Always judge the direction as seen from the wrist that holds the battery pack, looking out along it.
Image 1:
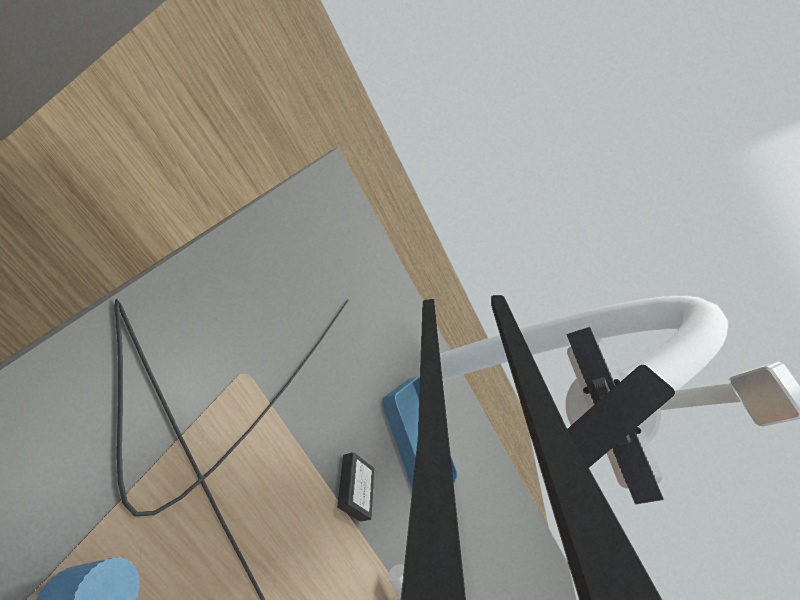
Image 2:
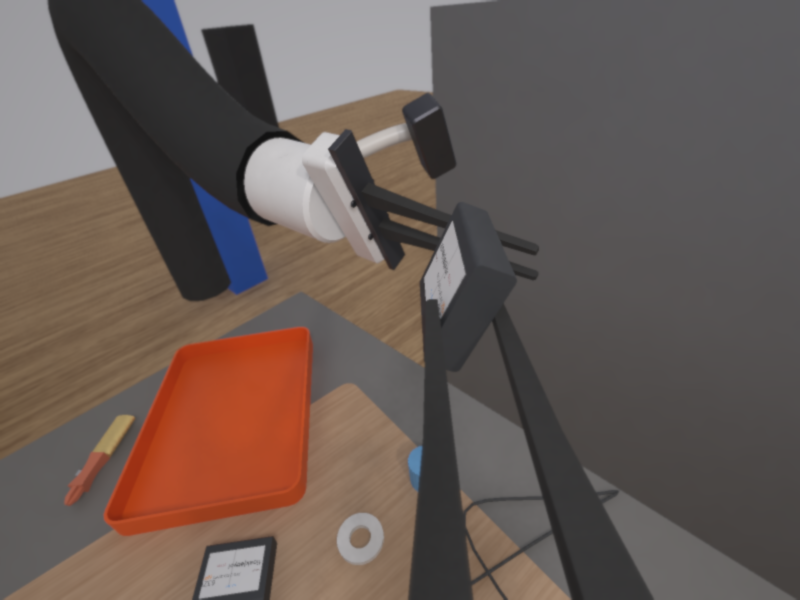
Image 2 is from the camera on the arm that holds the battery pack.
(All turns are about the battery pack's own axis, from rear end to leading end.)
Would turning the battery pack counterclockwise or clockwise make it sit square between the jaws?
counterclockwise
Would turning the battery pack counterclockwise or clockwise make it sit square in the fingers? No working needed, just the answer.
counterclockwise
